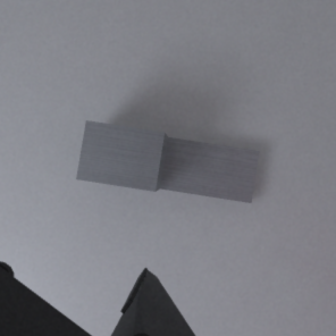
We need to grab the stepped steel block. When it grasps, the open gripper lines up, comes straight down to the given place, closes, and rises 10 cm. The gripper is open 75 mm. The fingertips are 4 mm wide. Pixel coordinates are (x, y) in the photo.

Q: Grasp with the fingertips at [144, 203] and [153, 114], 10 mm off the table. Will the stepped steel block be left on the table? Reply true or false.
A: false
